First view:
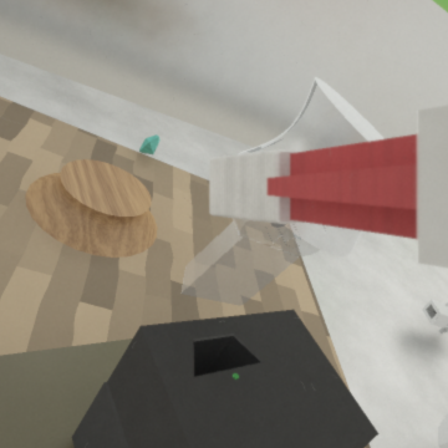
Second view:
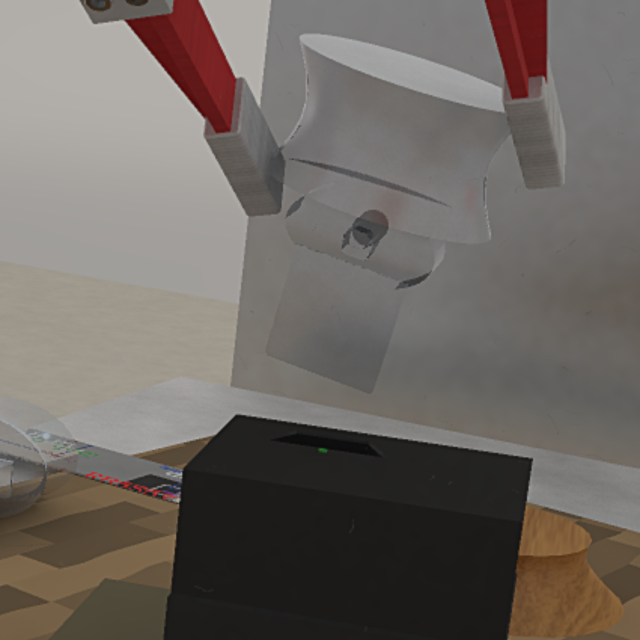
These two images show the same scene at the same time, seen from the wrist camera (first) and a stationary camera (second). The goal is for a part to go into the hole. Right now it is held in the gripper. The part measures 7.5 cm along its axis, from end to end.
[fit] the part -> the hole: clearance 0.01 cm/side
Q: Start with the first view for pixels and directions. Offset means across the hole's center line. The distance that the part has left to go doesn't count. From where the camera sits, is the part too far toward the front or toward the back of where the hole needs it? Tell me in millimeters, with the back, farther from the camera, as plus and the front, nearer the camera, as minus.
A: +6 mm
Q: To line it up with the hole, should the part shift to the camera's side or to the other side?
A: the camera's side
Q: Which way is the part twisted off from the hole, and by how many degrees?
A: Clockwise, 5.3°
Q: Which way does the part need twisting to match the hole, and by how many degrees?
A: Counterclockwise, 5.3°
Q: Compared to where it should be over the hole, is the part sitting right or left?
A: left
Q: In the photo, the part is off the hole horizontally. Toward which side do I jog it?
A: The right side
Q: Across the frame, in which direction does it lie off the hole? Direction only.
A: left
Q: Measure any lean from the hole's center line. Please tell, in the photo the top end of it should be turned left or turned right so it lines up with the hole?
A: left
